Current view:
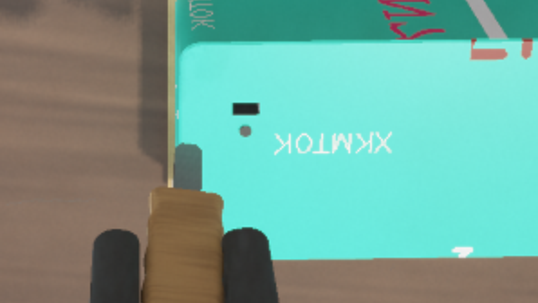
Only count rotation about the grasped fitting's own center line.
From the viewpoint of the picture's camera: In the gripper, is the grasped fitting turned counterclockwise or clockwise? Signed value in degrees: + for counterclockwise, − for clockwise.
-6
